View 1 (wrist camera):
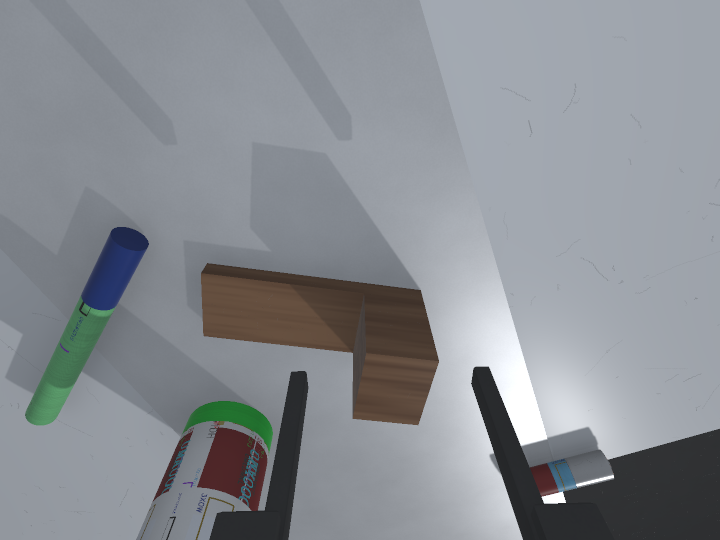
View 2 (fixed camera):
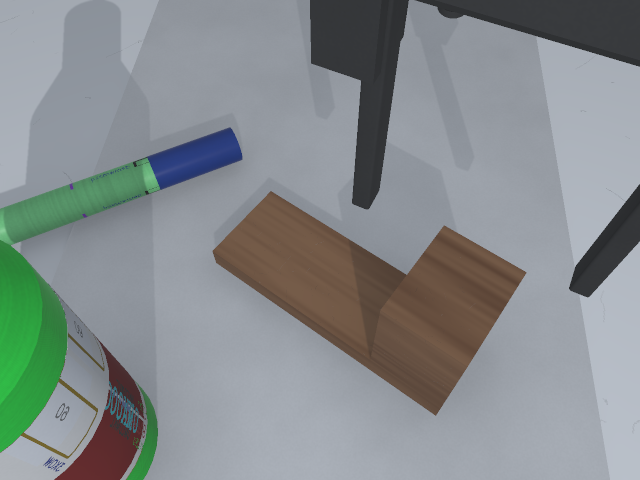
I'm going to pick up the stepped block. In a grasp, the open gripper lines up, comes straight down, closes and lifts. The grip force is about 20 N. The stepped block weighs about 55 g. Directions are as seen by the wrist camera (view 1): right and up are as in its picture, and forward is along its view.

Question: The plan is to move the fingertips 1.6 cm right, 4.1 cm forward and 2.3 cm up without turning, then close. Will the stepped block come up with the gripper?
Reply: Yes.

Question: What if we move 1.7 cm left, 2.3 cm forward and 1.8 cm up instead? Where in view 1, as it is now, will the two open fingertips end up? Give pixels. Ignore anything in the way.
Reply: [276, 326] and [420, 322]

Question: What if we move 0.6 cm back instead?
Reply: [305, 383] and [476, 379]
